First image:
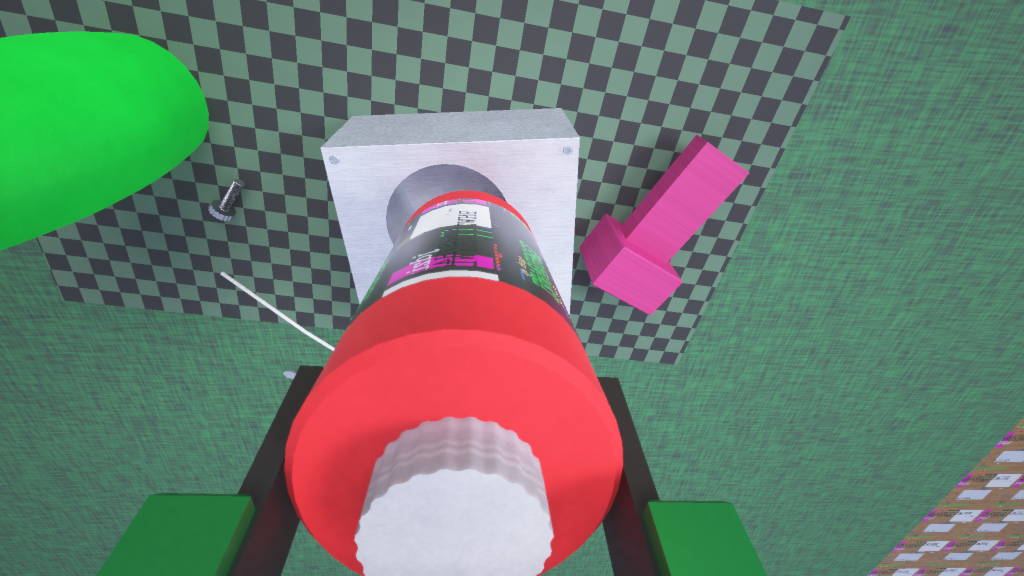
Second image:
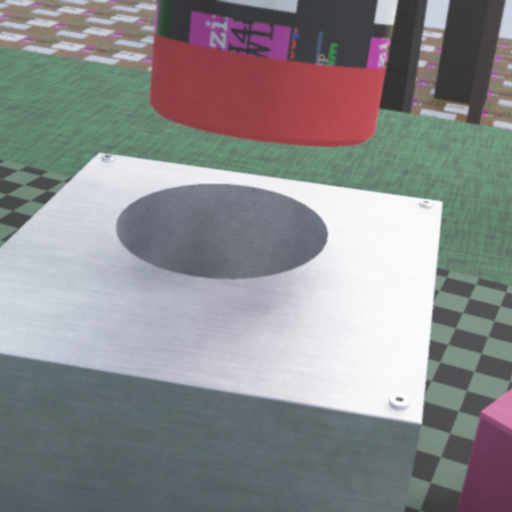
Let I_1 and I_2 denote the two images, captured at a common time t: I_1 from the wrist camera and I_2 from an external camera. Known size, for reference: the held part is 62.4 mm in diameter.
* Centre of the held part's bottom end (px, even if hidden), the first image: [468, 258]
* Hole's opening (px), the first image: [449, 225]
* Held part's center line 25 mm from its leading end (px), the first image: [467, 278]
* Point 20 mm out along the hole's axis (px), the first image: [446, 243]
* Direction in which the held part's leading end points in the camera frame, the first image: [-0.07, -0.36, 0.93]
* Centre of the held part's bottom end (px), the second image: [262, 123]
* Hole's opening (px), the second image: [223, 226]
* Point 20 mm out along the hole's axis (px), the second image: [225, 163]
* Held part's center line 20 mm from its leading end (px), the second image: [271, 47]
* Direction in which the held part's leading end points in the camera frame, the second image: [-0.14, 0.91, 0.38]
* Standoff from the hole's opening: 34.0 mm
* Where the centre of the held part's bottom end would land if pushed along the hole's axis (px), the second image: [256, 233]
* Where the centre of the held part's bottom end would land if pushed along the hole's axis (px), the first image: [470, 226]
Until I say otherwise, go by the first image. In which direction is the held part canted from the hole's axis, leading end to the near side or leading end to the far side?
Far side
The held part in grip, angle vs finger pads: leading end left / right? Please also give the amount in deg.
0.4° left
